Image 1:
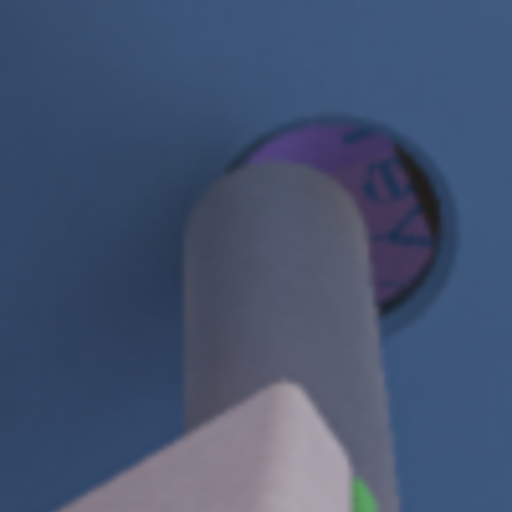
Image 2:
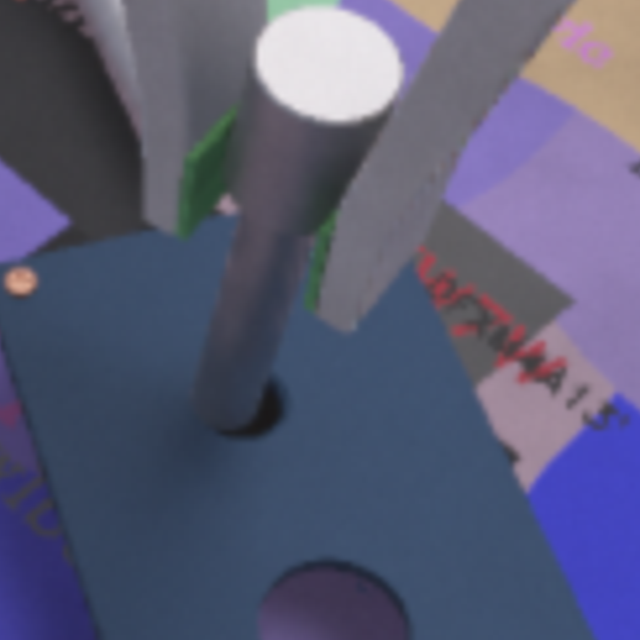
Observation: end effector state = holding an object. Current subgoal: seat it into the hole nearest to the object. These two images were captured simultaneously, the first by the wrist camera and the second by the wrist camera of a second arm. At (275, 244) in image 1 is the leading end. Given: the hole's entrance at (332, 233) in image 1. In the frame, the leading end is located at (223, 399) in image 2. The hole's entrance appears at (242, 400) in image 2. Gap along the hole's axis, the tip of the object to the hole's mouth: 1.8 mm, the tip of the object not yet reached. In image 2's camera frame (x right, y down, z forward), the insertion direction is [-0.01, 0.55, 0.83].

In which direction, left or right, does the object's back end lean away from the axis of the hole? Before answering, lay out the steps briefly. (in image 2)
Leading end at (223, 399)
50 mm back along its center line: (285, 202)
If it were straight, that would be at (263, 188)
The difference has a component of 24.1 px right
At about 7.91 px/mm, that's 24.1 / 7.91 = 3.0 mm
Its back end leans asin(3.0 / 50) = 3° that way, so its leading end points left
Answer: Right

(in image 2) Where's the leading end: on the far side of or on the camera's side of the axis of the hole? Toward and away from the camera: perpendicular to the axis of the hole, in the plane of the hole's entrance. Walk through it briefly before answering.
Image 2: leading end at (223, 399), hole at (242, 400)
Image 1: leading end at (275, 244), hole at (332, 233)
Let g be the gap along the axis, d the offset away from image 2's camera, and s the offset to the right in image 2
s ≈ -2.8 mm
In image 2 it looks -0.5 mm out along the axis: 0.55 g + 0.83 d + 0.01 s = -0.5
In image 1 it looks 0.5 mm out along the axis: 0.39 g - 0.75 d + 0.53 s = 0.5
Solving: g = 1.8 mm, d = -1.7 mm
Answer: Camera's side

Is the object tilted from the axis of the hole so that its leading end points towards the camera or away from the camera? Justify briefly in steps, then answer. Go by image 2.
If it were straight, the object would be seen about 33° from end-on
It's seen about 32° from end-on
Its back end leans 33 - 32 = 1° towards the camera, so its leading end points away from the camera
Answer: Away

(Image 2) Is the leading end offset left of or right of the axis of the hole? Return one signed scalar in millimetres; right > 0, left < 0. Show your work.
Leading end at (223, 399), hole at (242, 400)
Gap along the axis ≈ 1.8 mm
Pushed straight in, it lands at (222, 406)
Its miss has a component of 18.5 px left
Scale that way ≈ 6.71 px/mm
Offset = 18.5 / 6.71 = 2.8 mm
Answer: -2.8
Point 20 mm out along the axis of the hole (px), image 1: (336, 389)
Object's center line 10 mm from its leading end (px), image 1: (280, 329)
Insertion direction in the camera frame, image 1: [0.02, -0.25, 0.97]
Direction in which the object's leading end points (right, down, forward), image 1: [-0.02, -0.30, 0.95]
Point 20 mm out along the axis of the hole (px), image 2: (258, 323)
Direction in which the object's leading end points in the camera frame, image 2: [-0.07, 0.52, 0.85]
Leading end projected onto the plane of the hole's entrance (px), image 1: (275, 231)

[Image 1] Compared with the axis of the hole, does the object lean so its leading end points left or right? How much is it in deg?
Left, 2°
